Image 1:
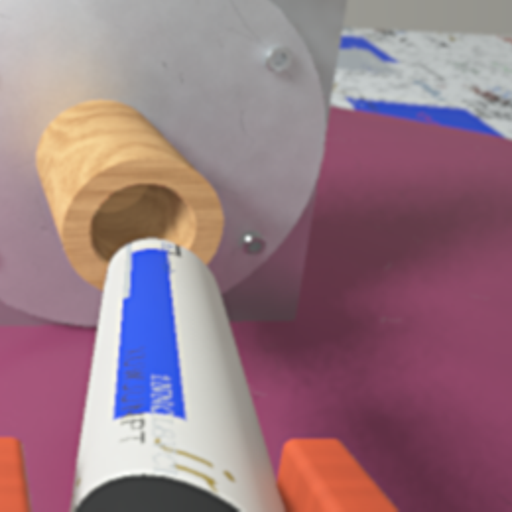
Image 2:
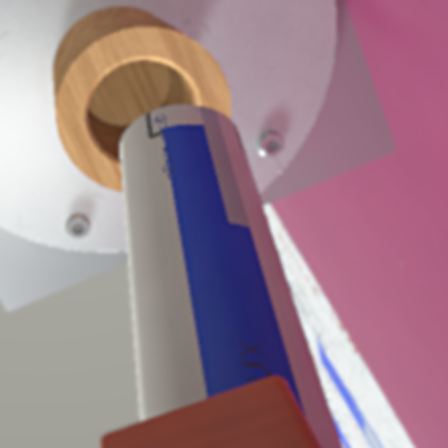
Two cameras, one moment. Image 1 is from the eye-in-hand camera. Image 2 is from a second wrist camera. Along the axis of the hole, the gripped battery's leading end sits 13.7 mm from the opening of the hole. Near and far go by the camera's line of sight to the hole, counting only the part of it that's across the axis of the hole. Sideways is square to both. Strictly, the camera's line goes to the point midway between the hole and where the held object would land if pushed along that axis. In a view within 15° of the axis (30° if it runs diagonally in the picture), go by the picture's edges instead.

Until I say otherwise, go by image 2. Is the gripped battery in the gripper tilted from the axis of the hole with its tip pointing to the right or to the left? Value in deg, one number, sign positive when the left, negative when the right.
-4

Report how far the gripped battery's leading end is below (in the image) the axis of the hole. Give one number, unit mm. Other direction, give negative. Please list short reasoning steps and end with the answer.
Tip at (178, 145), hole at (143, 113)
Gap along the axis ≈ 13.7 mm
Pushed straight in, it lands at (159, 116)
Its miss has a component of 2.8 px toward the bottom of the picture
Scale that way ≈ 5.23 px/mm
Offset = 2.8 / 5.23 = 0.5 mm
Answer: 0.5

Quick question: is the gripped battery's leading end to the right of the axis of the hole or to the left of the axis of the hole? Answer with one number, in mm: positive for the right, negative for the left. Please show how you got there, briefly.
Tip at (178, 145), hole at (143, 113)
Gap along the axis ≈ 13.7 mm
Pushed straight in, it lands at (159, 116)
Its miss has a component of 16.4 px to the right
Scale that way ≈ 5.49 px/mm
Offset = 16.4 / 5.49 = 3.0 mm
Answer: 3.0

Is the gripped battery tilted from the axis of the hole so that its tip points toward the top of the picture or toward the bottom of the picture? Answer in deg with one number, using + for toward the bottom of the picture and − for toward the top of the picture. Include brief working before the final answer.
Tip at (178, 145)
30 mm back along its center line: (218, 348)
If it were straight, that would be at (257, 262)
The difference has a component of 105.7 px toward the bottom of the picture
At about 8.31 px/mm, that's 105.7 / 8.31 = 12.7 mm
Its tail end leans asin(12.7 / 30) = 25° that way, so its tip points toward the top of the picture
Answer: -25

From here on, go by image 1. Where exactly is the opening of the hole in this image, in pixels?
(142, 230)

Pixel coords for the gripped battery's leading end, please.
(160, 291)

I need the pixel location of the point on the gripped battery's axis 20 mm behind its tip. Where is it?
(165, 359)

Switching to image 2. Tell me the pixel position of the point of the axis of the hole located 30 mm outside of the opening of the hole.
(189, 191)

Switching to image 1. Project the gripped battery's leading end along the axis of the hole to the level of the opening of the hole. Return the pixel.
(132, 241)

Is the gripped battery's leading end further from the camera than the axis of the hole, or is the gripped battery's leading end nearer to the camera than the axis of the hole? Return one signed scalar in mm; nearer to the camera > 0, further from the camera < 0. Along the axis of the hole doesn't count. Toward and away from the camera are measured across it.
-1.3

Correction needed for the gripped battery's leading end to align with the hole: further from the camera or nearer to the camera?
Nearer
